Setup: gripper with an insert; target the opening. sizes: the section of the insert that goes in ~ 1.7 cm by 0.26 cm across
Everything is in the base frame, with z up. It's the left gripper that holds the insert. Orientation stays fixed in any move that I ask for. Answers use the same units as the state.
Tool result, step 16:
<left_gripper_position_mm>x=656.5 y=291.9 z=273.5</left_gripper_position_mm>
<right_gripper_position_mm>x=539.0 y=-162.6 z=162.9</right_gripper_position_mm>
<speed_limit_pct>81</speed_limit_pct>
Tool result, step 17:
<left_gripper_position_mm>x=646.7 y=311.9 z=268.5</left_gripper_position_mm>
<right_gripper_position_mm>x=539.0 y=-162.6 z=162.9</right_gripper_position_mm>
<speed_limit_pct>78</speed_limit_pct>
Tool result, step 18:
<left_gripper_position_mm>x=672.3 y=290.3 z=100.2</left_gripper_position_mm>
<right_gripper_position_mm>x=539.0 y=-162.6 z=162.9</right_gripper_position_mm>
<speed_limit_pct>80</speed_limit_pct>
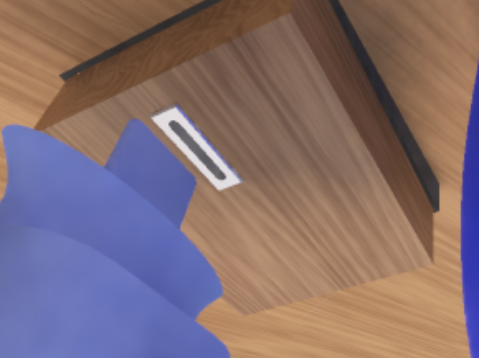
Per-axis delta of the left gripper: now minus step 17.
x=25.6 y=-21.6 z=-168.3

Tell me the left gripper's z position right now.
100.2
